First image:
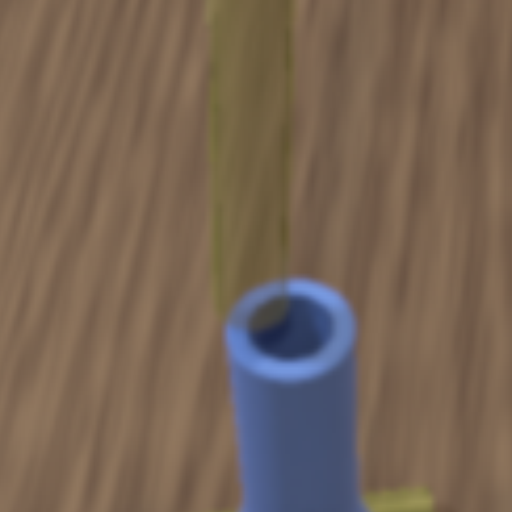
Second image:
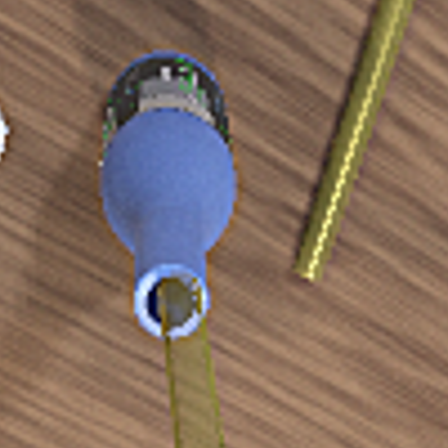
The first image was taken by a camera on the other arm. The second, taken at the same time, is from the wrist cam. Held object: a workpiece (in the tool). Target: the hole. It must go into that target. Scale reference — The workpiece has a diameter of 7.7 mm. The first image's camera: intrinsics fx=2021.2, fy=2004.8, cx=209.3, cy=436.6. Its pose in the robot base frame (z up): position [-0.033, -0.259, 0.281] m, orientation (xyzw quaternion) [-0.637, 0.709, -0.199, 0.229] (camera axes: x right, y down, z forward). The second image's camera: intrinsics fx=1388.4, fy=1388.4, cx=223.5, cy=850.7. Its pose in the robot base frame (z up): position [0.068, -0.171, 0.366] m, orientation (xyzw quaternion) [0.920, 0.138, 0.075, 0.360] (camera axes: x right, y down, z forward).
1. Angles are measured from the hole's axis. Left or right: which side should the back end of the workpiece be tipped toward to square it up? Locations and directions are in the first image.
Left

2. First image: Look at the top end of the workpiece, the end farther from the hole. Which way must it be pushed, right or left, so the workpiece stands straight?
Left

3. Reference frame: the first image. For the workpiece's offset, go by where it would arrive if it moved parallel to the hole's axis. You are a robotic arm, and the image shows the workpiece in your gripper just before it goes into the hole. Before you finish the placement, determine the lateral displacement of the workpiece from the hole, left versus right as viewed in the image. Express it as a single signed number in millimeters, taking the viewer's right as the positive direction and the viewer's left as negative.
-4.0 mm

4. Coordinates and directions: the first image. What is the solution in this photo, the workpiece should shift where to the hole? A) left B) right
B

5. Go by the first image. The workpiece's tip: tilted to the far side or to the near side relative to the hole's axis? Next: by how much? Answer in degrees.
Near side, 4 degrees

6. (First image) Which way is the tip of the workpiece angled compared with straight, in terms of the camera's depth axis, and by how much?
Toward the camera, 4°
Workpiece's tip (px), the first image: [250, 303]
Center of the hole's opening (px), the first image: [290, 327]
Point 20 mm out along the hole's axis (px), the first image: [282, 201]
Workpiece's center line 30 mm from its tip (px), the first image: [251, 82]
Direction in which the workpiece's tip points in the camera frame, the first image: [0.01, 0.64, 0.77]
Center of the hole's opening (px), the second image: [171, 303]
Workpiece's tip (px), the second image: [179, 291]
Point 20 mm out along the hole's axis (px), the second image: [172, 349]
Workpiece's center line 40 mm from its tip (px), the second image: [195, 410]
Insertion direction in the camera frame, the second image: [-0.04, -0.68, 0.73]
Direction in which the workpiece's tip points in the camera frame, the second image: [-0.08, -0.74, 0.67]
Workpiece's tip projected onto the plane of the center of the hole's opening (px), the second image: [178, 282]
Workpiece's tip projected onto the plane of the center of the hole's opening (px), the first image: [252, 328]
